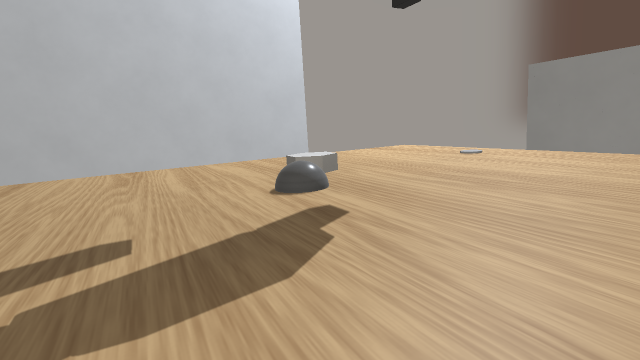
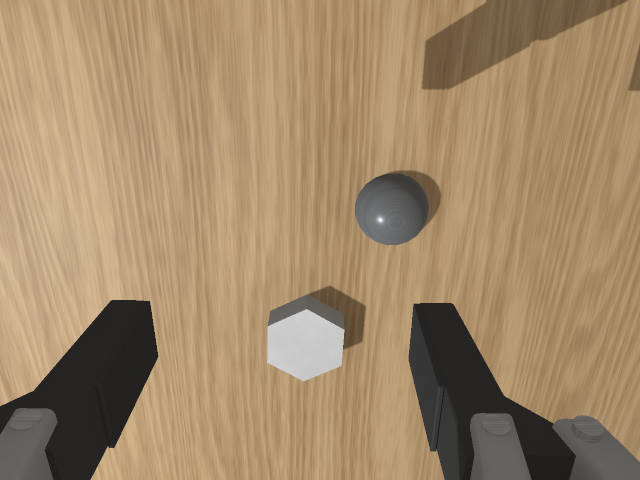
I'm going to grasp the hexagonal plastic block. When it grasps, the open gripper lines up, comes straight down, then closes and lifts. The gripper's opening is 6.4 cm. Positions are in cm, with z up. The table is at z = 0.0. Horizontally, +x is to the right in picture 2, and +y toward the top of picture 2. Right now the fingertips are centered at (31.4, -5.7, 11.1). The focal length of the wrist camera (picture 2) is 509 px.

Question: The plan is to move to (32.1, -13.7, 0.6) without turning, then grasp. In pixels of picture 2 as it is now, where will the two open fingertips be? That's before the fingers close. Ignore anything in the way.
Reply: (254, 344) and (381, 345)

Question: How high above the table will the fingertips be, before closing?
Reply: 0.6 cm

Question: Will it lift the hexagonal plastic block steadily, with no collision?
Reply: Yes.
